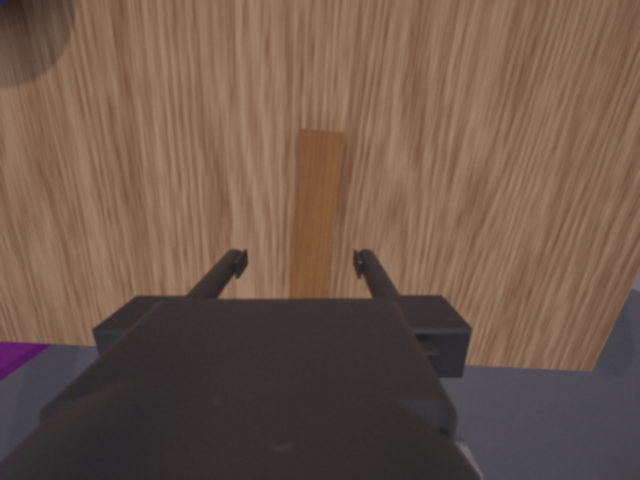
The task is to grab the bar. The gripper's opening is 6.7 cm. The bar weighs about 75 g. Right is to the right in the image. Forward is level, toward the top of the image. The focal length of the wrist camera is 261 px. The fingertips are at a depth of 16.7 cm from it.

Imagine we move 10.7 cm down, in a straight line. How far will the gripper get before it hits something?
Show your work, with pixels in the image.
Path of the gripper's tip: [300, 256] to [306, 219]
Height above the table: 10.0 cm to -0.6 cm
After 10.1 cm, a finger hits the table at [341, 216].
Answer: About 10.1 cm

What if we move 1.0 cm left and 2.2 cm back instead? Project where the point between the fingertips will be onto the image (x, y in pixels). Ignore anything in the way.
[286, 288]

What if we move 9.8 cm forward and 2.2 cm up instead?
[293, 69]
